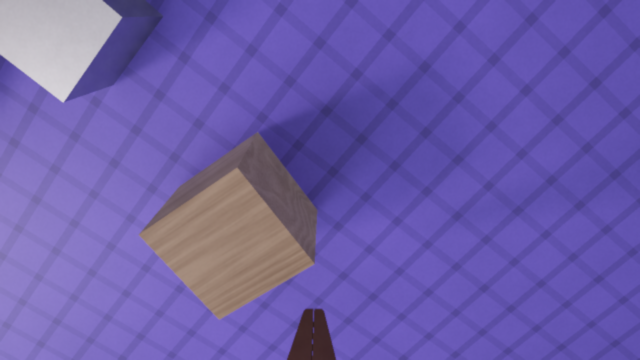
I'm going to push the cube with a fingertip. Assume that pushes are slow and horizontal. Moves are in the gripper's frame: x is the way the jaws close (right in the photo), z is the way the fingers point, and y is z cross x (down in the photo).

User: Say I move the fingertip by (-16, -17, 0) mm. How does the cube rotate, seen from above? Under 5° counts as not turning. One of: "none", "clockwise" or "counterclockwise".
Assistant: none

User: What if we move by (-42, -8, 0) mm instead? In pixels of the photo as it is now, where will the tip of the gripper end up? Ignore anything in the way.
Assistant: (180, 288)

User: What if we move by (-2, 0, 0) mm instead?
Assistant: (308, 312)

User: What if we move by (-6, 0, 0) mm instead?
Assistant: (296, 312)
